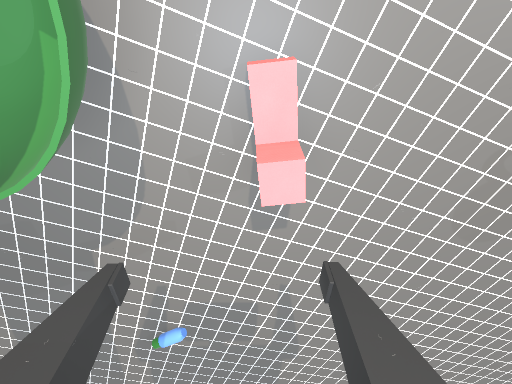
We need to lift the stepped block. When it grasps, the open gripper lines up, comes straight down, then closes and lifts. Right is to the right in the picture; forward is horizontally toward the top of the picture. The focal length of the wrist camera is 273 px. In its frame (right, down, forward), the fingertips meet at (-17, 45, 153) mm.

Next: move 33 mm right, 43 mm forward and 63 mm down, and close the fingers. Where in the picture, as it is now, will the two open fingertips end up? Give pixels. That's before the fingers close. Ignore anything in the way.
(196, 152) and (357, 153)

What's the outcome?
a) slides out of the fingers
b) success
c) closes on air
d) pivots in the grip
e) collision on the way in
b

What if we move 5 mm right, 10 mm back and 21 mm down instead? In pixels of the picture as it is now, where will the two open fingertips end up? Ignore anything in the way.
(151, 257) and (319, 256)

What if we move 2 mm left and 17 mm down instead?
(133, 251) and (311, 250)
